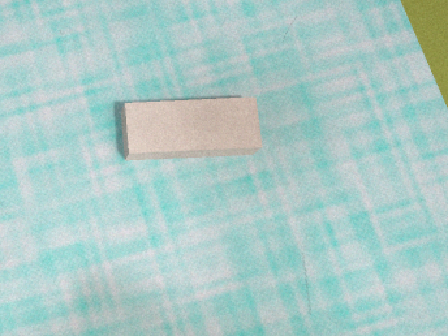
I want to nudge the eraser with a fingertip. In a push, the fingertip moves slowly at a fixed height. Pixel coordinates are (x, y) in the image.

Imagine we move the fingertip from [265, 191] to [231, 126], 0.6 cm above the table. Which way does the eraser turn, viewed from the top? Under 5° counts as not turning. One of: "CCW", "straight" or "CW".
CCW
